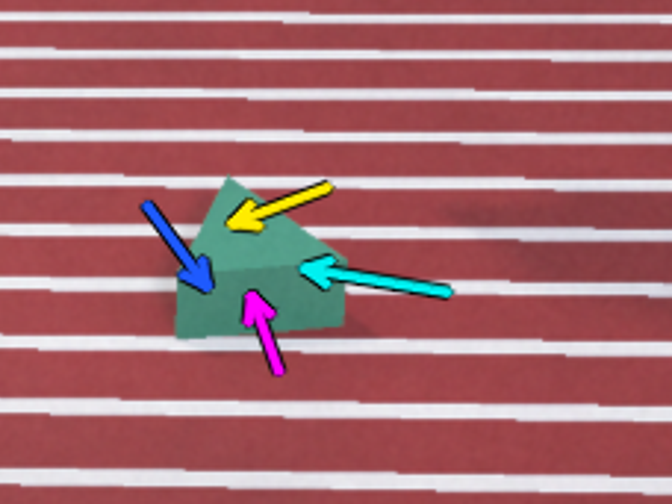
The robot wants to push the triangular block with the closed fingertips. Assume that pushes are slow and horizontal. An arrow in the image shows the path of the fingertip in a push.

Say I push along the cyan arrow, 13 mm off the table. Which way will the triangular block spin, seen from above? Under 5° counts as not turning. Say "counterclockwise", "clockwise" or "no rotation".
clockwise
